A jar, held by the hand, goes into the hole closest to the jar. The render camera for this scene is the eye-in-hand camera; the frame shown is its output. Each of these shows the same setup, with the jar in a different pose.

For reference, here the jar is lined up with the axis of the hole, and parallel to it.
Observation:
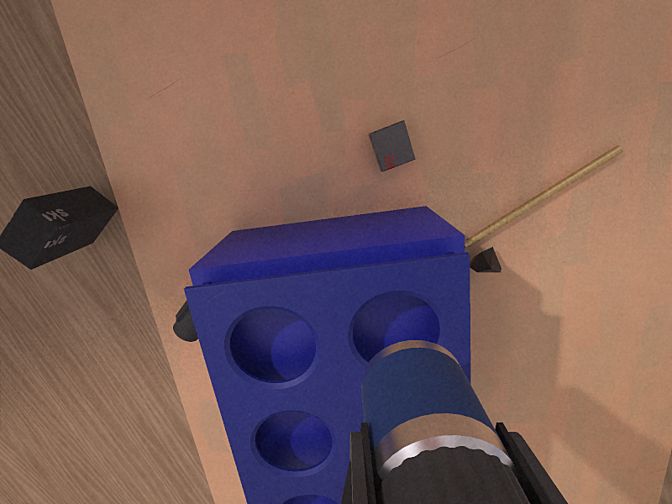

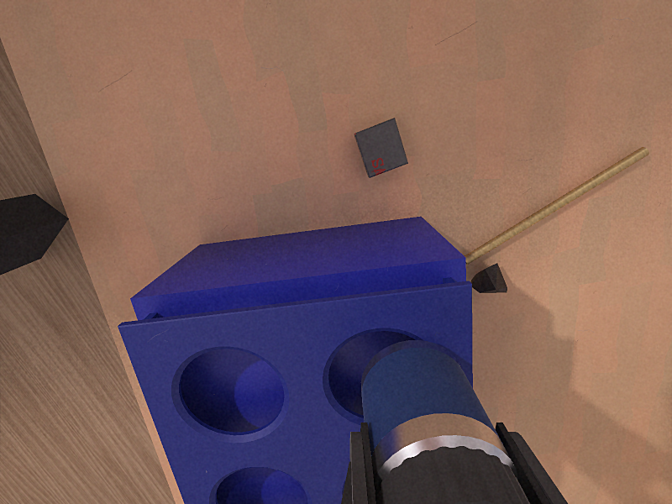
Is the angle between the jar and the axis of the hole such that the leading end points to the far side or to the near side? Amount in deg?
0 deg
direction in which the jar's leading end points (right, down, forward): [0.00, -0.32, 0.95]

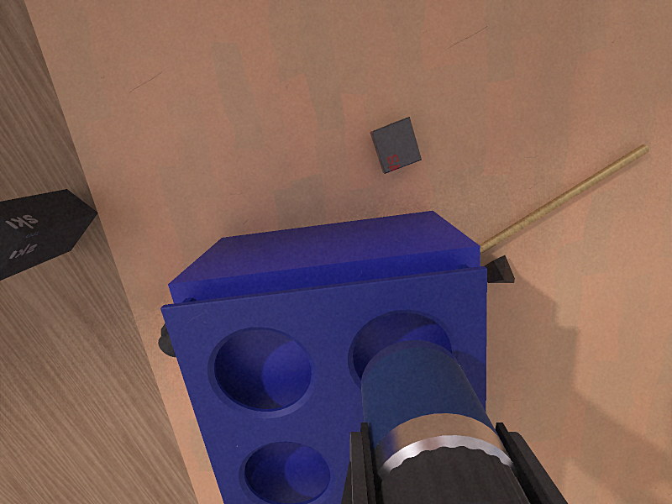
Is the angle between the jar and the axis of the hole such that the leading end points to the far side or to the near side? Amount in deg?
0 deg
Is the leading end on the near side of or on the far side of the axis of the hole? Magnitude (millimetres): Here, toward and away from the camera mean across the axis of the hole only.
far side, 1.0 mm
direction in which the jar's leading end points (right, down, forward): [0.00, -0.32, 0.95]

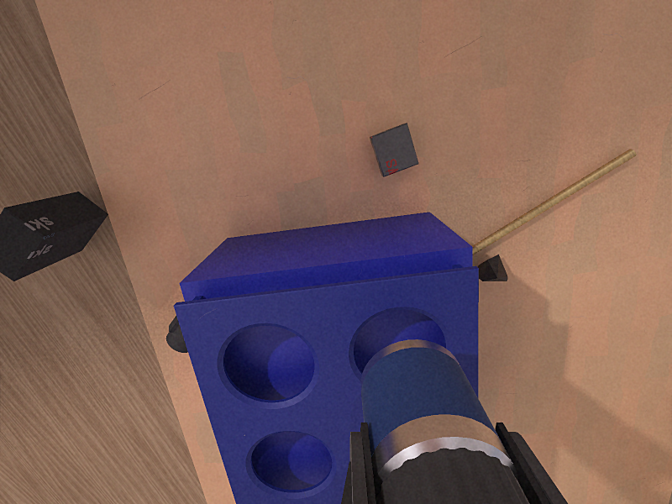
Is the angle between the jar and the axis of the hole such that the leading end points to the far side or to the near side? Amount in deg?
0 deg
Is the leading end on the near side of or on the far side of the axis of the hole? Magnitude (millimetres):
near side, 2.7 mm
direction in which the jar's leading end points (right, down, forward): [-0.01, -0.34, 0.94]
